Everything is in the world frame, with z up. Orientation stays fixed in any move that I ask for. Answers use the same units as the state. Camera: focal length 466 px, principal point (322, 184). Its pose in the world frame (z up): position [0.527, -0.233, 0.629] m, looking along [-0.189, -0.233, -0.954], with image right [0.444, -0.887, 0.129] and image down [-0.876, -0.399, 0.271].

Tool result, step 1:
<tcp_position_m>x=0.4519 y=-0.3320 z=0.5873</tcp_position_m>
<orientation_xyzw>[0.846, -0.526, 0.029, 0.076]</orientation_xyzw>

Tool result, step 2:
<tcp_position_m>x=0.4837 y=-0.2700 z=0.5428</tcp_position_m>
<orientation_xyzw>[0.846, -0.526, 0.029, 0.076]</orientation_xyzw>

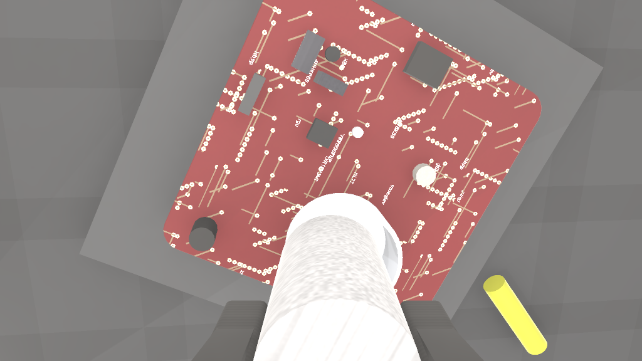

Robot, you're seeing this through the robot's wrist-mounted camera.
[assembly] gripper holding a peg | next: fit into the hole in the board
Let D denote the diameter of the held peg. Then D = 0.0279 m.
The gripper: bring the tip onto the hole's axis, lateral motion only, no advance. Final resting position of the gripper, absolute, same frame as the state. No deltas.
x=0.4844 y=-0.2751 z=0.5428
